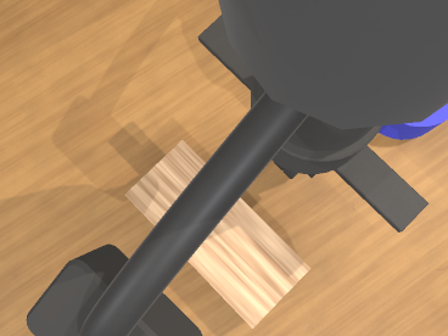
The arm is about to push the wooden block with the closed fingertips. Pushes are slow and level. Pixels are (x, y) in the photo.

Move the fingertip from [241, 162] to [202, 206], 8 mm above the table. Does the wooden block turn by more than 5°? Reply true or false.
true
